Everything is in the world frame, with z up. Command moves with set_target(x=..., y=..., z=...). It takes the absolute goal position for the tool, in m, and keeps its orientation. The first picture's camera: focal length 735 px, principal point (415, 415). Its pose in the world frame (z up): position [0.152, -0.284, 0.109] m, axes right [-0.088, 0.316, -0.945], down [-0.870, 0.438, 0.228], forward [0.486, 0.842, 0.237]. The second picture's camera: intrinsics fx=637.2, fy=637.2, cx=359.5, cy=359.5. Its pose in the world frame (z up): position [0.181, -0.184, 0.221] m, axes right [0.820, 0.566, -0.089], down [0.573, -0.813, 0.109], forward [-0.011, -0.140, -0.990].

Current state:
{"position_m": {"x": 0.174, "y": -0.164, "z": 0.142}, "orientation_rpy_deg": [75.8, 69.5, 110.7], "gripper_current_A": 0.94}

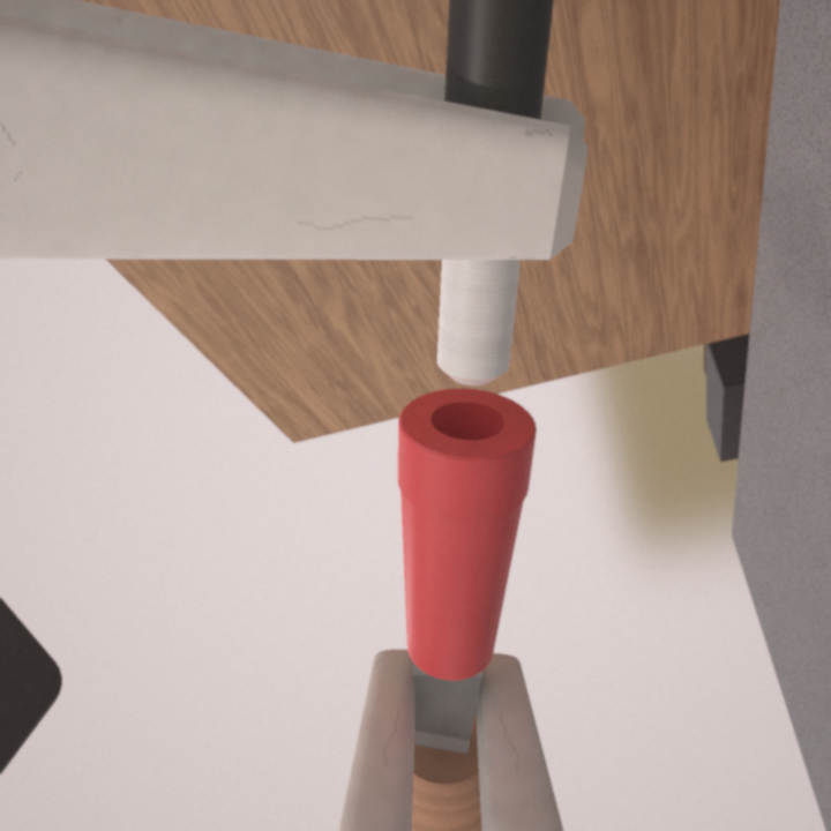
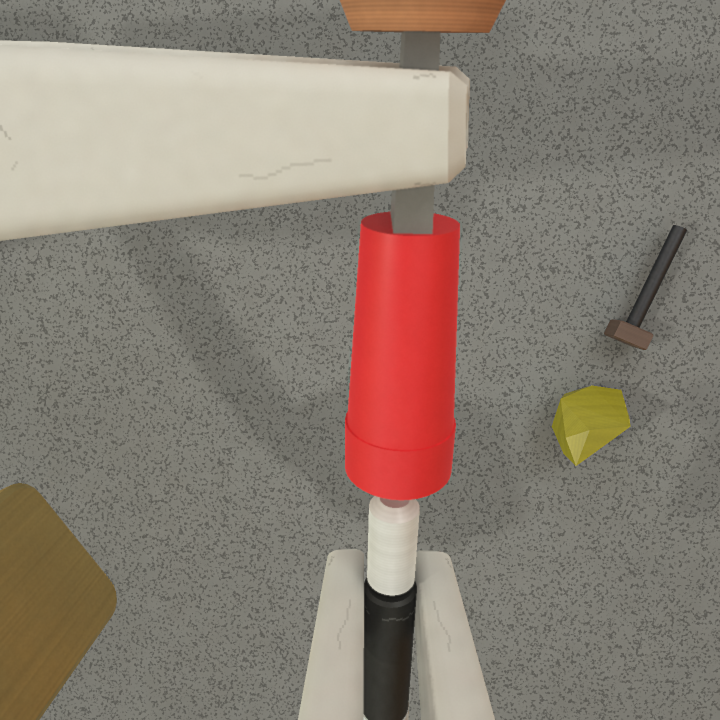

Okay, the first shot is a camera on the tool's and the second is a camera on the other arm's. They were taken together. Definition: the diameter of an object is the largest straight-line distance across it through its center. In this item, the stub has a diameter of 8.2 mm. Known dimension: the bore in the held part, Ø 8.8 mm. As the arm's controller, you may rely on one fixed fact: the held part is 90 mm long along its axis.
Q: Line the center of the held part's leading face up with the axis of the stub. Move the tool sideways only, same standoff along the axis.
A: set_target(x=0.174, y=-0.164, z=0.142)
